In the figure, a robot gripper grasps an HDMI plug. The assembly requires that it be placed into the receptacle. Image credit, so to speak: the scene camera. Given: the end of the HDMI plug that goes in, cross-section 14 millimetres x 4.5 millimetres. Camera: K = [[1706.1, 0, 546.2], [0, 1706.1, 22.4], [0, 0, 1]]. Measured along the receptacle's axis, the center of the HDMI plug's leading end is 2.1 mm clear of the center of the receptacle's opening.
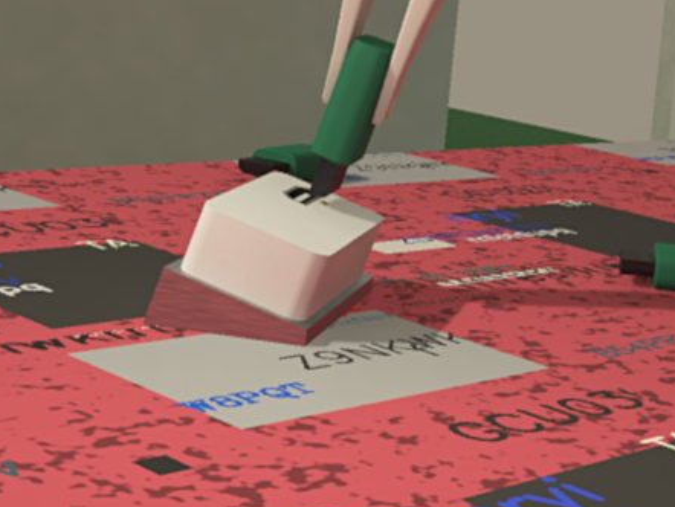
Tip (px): (323, 190)
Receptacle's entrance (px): (302, 194)
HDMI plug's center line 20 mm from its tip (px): (353, 111)
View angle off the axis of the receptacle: 76.4°
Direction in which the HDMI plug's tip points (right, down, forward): [-0.36, 0.93, 0.11]
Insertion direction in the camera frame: [-0.37, 0.93, 0.09]
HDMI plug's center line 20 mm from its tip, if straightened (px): (354, 111)
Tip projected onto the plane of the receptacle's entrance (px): (320, 198)

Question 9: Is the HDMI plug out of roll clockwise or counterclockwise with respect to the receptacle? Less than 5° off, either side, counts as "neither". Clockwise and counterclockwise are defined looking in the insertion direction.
neither

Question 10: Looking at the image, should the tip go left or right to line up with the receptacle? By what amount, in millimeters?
4.2 mm left

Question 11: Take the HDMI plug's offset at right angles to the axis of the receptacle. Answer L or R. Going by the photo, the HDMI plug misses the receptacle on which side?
R

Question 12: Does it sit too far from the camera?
Yes.

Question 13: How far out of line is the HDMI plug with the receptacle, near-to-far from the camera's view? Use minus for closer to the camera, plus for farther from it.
+2.6 mm
